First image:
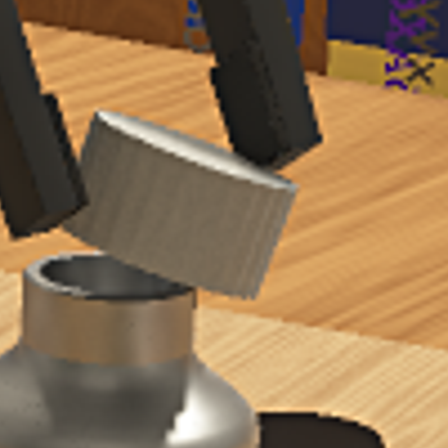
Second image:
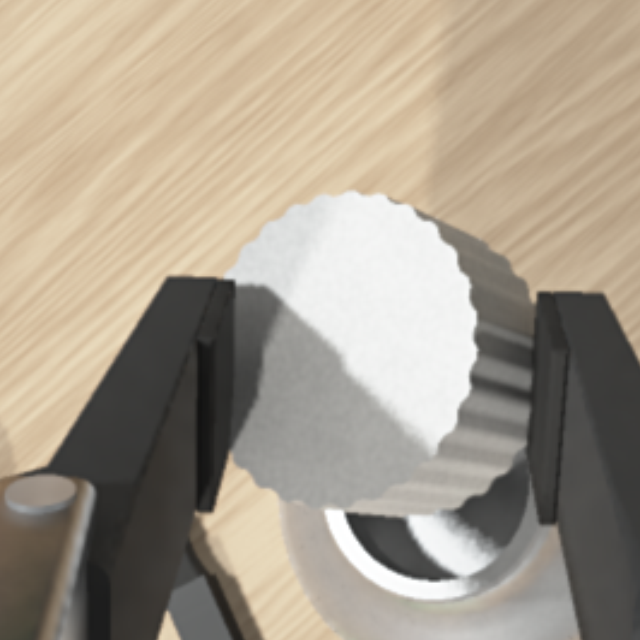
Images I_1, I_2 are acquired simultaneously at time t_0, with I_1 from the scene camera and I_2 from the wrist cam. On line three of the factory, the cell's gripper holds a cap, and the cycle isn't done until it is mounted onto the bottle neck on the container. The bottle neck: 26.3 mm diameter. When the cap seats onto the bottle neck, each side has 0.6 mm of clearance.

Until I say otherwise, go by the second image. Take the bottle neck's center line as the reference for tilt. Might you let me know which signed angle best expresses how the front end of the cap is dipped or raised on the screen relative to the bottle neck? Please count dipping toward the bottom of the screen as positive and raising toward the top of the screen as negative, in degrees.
+2°

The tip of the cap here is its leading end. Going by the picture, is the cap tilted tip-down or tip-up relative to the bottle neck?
tip-down

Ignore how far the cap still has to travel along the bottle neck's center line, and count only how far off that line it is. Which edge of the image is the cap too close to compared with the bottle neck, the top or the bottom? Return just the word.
top

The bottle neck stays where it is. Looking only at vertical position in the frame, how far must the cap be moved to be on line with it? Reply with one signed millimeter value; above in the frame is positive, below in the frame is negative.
-12 mm

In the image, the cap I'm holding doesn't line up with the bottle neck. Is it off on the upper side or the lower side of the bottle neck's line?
upper

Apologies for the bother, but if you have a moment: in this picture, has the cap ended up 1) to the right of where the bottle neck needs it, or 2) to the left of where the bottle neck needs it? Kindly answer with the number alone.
2

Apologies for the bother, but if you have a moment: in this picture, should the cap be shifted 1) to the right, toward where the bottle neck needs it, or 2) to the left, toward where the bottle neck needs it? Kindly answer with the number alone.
1

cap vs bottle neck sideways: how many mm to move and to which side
1 mm, right

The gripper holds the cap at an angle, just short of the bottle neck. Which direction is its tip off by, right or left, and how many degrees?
Right, 18 degrees

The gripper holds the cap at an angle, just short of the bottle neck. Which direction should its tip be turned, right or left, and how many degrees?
Left, 18 degrees

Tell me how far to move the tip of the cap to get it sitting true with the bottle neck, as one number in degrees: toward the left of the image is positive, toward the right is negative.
18°
